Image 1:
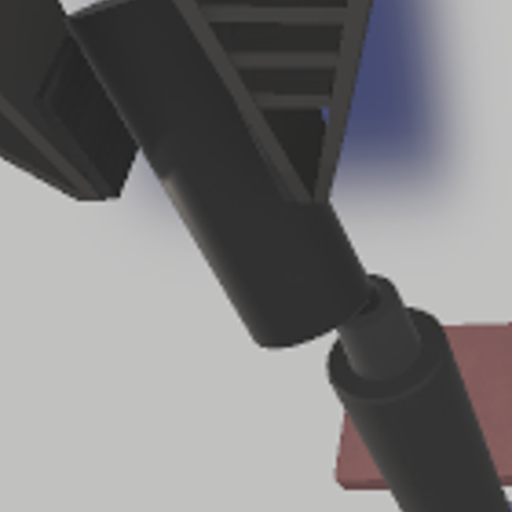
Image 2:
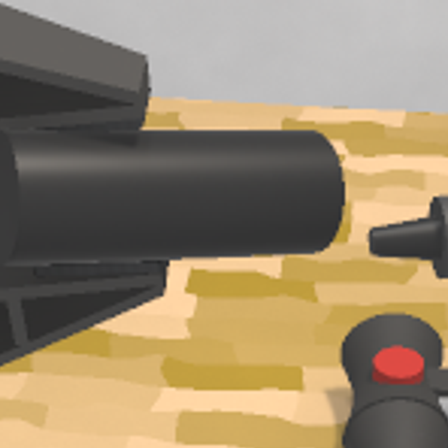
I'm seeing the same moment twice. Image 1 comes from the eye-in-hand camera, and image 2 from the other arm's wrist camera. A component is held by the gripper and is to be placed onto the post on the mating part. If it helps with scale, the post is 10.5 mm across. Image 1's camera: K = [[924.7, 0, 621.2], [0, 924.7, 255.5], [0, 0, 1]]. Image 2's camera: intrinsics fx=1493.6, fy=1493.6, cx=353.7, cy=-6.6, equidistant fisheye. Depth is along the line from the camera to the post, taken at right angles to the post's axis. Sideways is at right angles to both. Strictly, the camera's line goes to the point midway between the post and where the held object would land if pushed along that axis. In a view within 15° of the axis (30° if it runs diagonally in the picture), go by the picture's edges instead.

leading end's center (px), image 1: (313, 312)
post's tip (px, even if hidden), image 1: (345, 262)
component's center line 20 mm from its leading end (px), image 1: (232, 161)
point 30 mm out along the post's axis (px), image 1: (258, 73)
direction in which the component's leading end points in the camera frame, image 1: [0.29, 0.84, 0.46]
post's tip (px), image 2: (371, 242)
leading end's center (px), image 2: (314, 191)
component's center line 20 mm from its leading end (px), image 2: (159, 195)
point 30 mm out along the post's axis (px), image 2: (101, 256)
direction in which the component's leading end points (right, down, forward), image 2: [0.85, 0.04, 0.52]
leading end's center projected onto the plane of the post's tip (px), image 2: (352, 189)
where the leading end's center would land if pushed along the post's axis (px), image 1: (326, 335)
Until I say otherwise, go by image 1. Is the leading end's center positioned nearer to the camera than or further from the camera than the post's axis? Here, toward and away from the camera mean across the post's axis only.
nearer
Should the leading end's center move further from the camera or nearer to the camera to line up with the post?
further
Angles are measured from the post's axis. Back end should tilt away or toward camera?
toward
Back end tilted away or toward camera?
away
